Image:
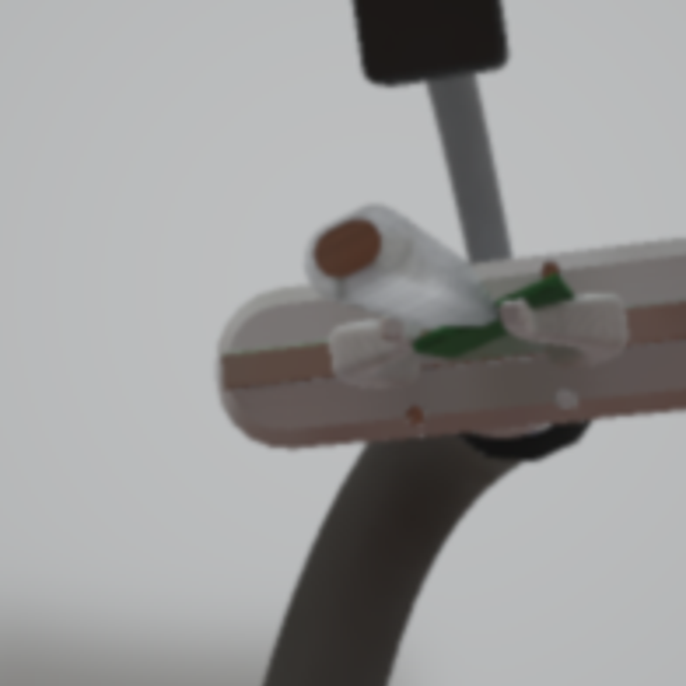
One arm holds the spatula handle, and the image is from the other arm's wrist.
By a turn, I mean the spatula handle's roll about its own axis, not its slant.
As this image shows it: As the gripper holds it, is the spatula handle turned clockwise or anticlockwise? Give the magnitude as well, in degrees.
Anticlockwise, 18°
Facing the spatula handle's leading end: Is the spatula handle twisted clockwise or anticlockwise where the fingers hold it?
Anticlockwise
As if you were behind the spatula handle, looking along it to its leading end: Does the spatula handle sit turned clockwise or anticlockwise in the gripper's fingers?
Clockwise
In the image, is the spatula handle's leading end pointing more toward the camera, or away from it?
Toward
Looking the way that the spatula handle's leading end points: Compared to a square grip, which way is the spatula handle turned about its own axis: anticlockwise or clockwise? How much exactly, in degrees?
Clockwise, 18°
